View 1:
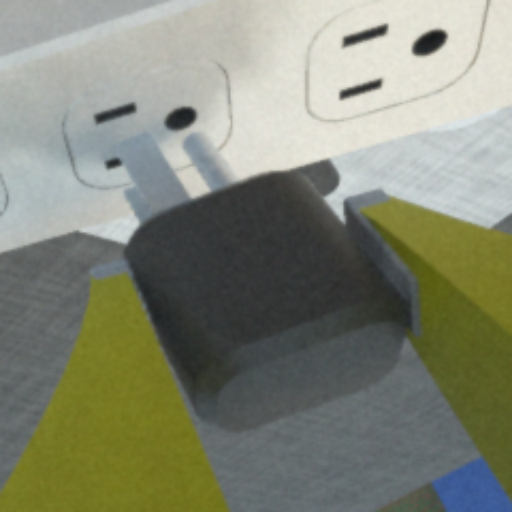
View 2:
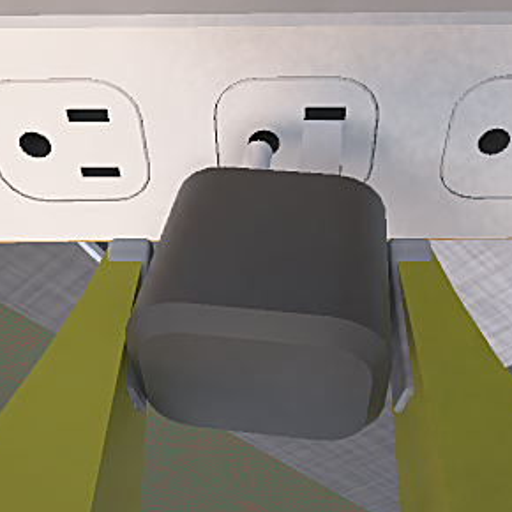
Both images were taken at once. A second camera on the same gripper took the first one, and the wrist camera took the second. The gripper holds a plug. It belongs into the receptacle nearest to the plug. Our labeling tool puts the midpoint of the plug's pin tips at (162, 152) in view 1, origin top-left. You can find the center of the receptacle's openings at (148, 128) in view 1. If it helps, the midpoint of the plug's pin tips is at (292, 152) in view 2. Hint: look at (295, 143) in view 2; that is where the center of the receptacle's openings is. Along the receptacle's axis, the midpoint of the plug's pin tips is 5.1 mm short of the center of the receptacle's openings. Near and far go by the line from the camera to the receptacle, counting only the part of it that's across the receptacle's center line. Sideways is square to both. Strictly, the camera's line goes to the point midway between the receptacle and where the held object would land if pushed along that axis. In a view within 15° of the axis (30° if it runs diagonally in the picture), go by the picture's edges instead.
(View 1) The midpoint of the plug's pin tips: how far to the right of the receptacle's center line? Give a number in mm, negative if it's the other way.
0.5
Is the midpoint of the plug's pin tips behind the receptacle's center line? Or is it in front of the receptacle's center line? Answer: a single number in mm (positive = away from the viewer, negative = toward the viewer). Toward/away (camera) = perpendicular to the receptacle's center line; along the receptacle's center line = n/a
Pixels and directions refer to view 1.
1.5
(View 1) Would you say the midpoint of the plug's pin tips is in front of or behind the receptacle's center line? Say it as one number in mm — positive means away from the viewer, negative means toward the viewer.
1.5
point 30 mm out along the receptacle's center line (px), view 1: (204, 257)
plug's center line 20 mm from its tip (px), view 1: (214, 233)
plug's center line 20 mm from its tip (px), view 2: (280, 227)
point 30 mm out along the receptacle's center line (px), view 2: (302, 257)
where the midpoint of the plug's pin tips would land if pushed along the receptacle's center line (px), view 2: (291, 136)
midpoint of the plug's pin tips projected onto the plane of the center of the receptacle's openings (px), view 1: (153, 132)
